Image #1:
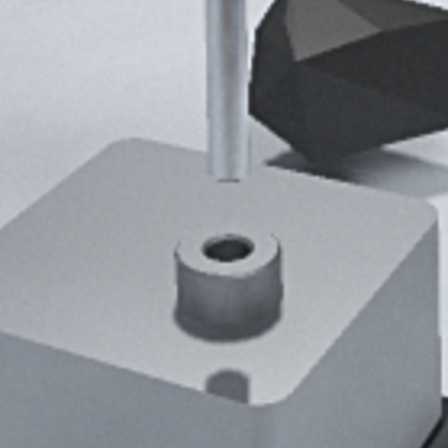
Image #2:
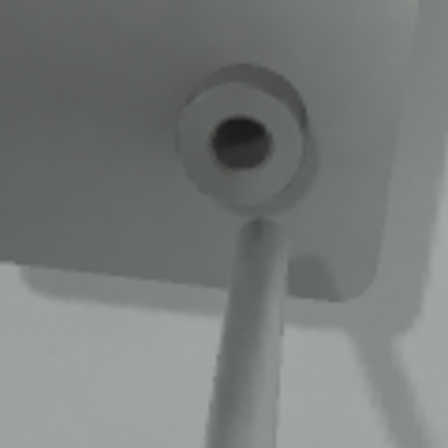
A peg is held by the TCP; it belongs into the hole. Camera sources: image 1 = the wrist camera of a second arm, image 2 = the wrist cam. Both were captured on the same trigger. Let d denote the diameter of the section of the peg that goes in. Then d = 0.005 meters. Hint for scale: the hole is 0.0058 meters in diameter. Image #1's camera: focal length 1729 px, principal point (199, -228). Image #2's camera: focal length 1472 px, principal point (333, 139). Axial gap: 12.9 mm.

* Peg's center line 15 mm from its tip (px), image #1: (226, 60)
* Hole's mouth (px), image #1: (227, 247)
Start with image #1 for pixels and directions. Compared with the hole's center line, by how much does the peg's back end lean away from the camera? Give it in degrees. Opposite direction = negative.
+2.1
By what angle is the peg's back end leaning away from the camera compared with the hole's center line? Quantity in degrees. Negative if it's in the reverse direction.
+2.1
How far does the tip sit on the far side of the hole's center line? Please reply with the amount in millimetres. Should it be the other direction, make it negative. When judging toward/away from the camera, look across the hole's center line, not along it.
-6
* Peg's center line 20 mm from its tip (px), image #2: (252, 326)
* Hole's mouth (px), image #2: (240, 146)
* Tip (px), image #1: (229, 176)
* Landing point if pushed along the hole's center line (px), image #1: (233, 271)
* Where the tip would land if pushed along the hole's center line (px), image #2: (268, 192)
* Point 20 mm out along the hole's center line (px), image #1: (220, 102)
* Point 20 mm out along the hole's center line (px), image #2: (226, 220)
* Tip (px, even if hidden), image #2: (262, 241)
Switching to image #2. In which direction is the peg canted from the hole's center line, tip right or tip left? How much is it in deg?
0.2 deg left
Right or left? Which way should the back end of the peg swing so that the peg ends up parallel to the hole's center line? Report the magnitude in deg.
0.2 deg left
